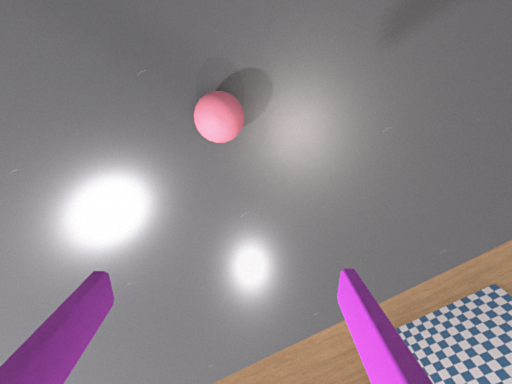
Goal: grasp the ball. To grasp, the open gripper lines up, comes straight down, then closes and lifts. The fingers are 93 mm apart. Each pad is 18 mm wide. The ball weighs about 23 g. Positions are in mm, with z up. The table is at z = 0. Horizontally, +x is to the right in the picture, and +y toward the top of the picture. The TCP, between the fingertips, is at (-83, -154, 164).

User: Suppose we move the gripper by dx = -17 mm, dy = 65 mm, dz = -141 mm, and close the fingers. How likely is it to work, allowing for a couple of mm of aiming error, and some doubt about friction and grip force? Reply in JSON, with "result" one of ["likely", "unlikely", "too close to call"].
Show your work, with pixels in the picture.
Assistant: Open fingertips: (160, 104) and (273, 104)
Their height above the table: 22 mm
Way in: clear.
The fingers overlap it by 19 mm from their tips.
Width at the pads: 40 mm
Once gripped, the pads press on it about 20° from head-on.
Weight: about 23 g
Center of mass: (219, 117), 10 mm horizontally from the middle of where it's gripped
The pads can hold that.
Answer: {"result": "likely"}
